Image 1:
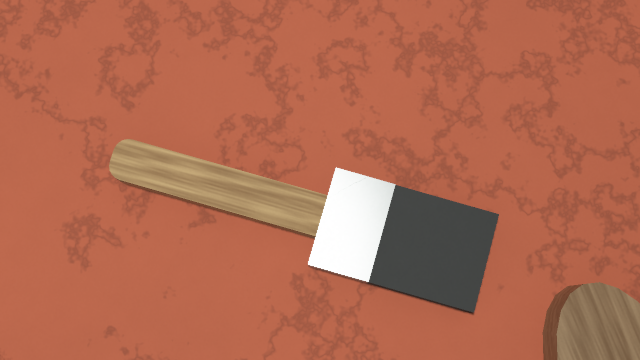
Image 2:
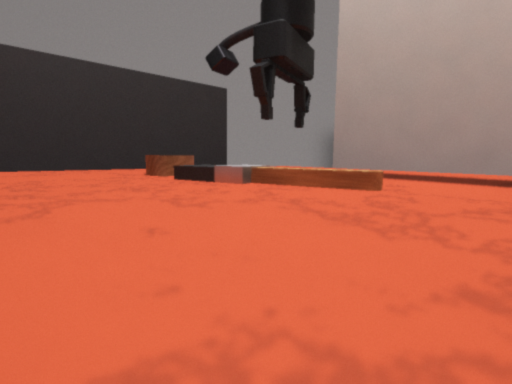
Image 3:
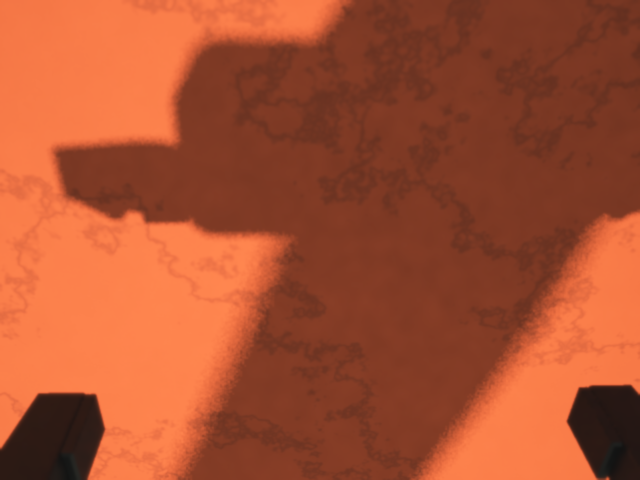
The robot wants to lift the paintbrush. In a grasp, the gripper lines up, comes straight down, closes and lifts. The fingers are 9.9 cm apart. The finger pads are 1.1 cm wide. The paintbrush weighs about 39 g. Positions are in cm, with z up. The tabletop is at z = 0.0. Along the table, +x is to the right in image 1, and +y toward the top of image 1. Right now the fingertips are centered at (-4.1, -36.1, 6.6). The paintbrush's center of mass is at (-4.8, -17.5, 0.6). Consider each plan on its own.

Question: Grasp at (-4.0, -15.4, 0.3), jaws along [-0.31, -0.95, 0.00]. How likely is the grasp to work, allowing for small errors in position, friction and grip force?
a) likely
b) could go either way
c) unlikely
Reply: a

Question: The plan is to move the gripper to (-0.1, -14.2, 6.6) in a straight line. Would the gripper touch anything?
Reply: No

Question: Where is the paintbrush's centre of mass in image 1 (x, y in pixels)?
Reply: (329, 219)
